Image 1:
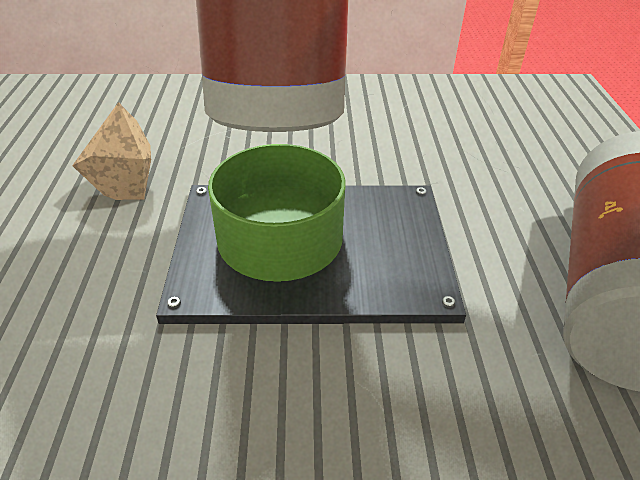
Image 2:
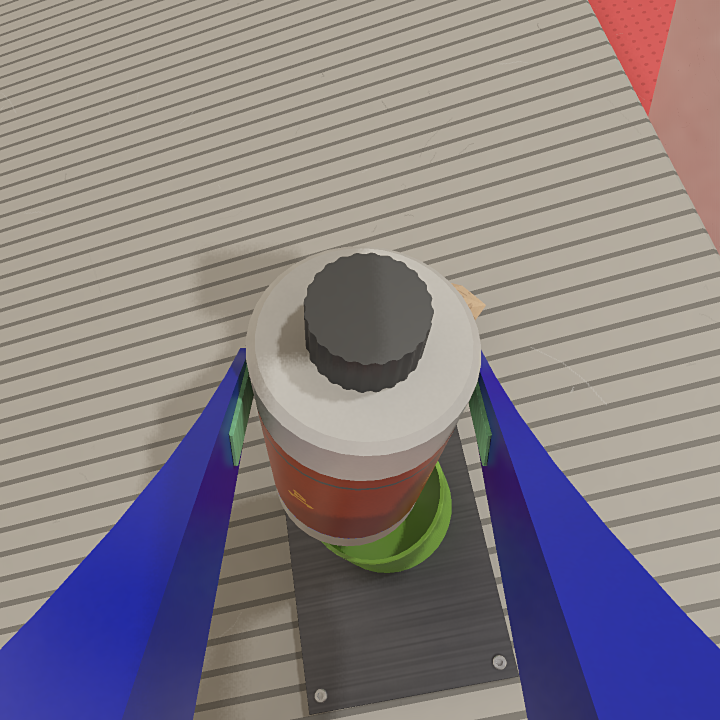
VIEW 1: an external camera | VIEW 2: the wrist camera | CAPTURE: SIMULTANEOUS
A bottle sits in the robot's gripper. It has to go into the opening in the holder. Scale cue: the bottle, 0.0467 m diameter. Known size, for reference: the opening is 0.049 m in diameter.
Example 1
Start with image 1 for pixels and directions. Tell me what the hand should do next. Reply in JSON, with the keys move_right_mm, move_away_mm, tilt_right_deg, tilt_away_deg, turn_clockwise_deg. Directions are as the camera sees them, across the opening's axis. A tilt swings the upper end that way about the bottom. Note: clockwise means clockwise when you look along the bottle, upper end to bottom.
{"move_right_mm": -0.5, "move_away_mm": 2.4, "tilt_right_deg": -2, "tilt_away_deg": -16, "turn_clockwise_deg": 0}
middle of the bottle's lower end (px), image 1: (275,114)
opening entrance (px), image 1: (277,180)
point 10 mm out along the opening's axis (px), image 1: (276,158)
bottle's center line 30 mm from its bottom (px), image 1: (273,19)
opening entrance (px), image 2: (372,489)
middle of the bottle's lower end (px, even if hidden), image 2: (347,473)
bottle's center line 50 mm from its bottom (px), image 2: (355,417)
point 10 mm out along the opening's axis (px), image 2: (367,483)
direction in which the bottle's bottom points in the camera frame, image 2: [-0.05, 0.44, 0.90]
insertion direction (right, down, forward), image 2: [0.22, 0.40, 0.89]
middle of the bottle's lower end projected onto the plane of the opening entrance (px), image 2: (366,493)
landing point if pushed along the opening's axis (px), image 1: (278,184)

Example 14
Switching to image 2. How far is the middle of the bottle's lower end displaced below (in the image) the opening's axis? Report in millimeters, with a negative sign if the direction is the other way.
+1.0

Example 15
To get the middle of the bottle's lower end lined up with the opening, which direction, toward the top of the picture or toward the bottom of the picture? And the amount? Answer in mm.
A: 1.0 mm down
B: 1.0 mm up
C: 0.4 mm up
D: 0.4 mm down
B
